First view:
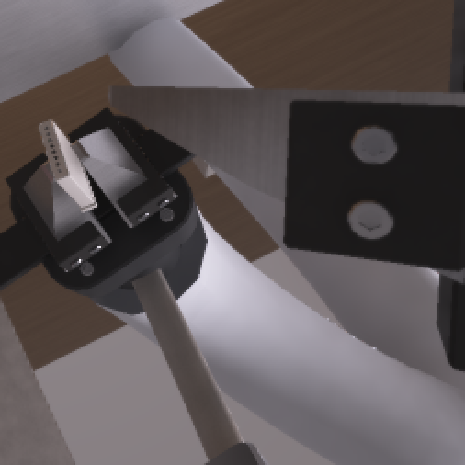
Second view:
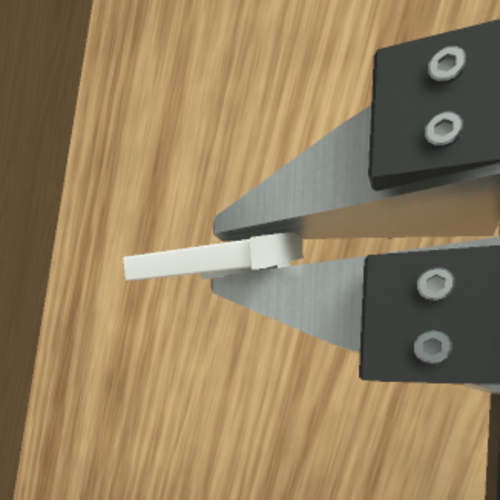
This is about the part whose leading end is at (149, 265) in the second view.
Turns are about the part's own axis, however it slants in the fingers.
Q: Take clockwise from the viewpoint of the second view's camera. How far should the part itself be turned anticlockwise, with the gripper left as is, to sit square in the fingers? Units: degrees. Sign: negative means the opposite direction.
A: -15

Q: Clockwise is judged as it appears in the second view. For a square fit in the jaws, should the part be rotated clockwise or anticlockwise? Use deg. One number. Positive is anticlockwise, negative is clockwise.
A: -15

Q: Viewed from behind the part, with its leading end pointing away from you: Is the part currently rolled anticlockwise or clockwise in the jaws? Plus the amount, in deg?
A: Anticlockwise, 15 degrees
